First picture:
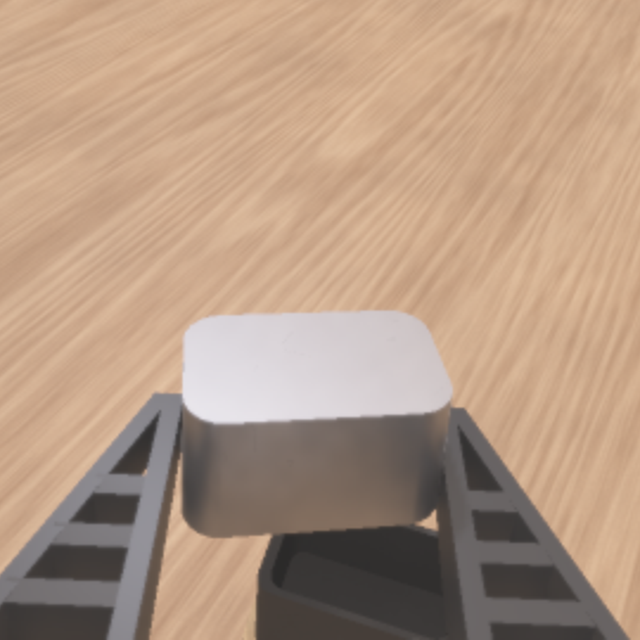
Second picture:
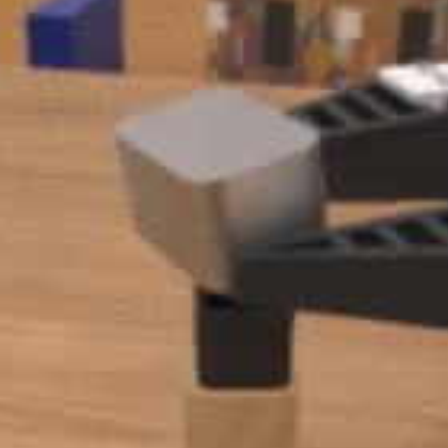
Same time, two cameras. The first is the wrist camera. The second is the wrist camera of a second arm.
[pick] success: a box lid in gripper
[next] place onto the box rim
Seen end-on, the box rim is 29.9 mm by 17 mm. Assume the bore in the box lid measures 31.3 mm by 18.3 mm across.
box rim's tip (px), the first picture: [368, 564]
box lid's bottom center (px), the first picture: [306, 468]
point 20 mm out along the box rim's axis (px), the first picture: [380, 476]
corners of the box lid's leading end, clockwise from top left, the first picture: [181, 420], [408, 408], [447, 523], [180, 543]
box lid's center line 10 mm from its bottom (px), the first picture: [310, 412]
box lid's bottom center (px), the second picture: [229, 237]
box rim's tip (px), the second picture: [241, 279]
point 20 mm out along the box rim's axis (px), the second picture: [245, 172]
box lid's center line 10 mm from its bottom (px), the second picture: [220, 182]
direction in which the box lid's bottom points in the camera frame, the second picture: [0.16, 0.78, 0.60]
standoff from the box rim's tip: 12.6 mm
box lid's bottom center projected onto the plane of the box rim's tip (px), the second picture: [227, 306]
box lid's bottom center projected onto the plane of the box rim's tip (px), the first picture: [302, 522]
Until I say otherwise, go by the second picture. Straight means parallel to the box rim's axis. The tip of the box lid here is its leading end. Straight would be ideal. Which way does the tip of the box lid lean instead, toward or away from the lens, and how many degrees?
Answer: Away from the lens, 4°
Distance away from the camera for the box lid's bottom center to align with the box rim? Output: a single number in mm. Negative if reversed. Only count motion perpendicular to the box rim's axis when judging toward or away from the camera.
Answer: 11.4
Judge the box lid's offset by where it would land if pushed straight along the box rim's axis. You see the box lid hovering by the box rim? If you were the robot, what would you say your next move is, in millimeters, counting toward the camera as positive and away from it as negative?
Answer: -11.4 mm
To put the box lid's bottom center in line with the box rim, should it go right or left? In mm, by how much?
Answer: 2.4 mm right
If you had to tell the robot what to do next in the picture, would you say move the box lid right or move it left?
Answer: I'd say move it right.
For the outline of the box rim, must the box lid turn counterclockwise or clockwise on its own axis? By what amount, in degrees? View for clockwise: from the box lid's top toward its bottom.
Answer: 24° clockwise
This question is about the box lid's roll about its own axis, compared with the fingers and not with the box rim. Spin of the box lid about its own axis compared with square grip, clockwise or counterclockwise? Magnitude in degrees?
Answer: 8° counterclockwise
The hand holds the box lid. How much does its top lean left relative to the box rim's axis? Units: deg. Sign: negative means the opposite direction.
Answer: 10
